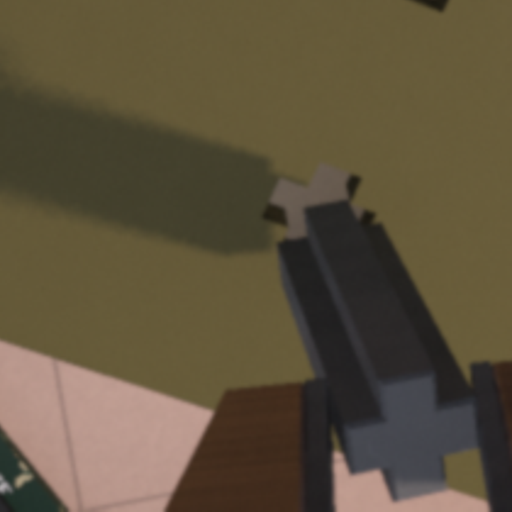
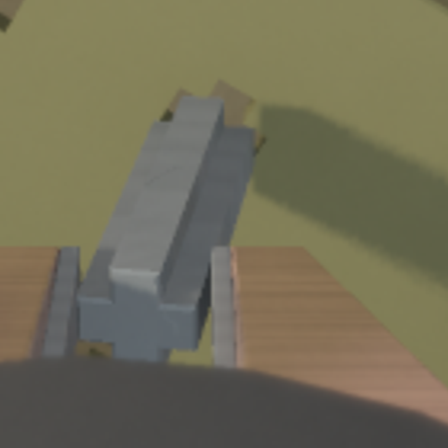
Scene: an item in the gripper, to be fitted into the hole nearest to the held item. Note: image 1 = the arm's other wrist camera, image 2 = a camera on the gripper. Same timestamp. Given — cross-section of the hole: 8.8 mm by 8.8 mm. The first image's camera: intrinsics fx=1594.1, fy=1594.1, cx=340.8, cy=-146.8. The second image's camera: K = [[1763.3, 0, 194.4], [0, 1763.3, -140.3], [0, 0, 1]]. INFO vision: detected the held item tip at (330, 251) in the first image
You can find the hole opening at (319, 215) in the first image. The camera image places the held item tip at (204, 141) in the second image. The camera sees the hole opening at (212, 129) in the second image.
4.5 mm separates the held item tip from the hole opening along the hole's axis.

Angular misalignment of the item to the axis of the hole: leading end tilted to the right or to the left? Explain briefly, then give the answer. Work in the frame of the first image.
Leading end at (330, 251)
20 mm back along its center line: (386, 375)
If it were straight, that would be at (362, 396)
The difference has a component of 27.9 px to the right
At about 14.83 px/mm, that's 27.9 / 14.83 = 1.9 mm
Its tail end leans asin(1.9 / 20) = 5° that way, so its leading end points to the left
Answer: left

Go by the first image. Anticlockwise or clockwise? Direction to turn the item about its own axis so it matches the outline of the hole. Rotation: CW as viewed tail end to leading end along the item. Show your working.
Across its leading end, its midline runs from (278, 261) to (382, 241)
Matched to the hole, that would run from (282, 235) to (378, 267)
So it's rolled about 30° anticlockwise
Answer: clockwise

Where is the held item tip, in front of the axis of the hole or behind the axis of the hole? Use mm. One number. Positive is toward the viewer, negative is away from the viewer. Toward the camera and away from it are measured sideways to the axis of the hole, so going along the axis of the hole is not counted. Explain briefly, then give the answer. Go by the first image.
The first image: leading end at (330, 251), hole at (319, 215)
The second image: leading end at (204, 141), hole at (212, 129)
Let g be the gap along the axis, d the offset away from the first image's camera, and s the offset to the right in the first image
s ≈ 0.3 mm
In the first image it looks 2.9 mm out along the axis: 0.47 g + 0.88 d = 2.9
In the second image it looks 1.1 mm out along the axis: 0.4 g - 0.88 d + 0.24 s = 1.1
Solving: g = 4.5 mm, d = 0.9 mm
Answer: -0.9

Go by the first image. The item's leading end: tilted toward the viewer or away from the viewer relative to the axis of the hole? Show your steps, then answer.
Leading end at (330, 251)
20 mm back along its center line: (386, 375)
If it were straight, that would be at (362, 396)
The difference has a component of 14.3 px toward the viewer
At about 12.96 px/mm, that's 14.3 / 12.96 = 1.1 mm
Its tail end leans asin(1.1 / 20) = 3° that way, so its leading end points away from the viewer
Answer: away

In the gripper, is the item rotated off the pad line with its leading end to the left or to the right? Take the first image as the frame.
left
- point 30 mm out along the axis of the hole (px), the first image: (365, 435)
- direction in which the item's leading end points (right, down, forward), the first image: [-0.19, -0.18, 0.97]
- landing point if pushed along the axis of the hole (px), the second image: (208, 120)
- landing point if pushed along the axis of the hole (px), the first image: (325, 224)

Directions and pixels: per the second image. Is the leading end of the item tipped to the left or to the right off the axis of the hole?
right

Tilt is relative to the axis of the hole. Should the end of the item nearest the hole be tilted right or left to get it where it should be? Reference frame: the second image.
left
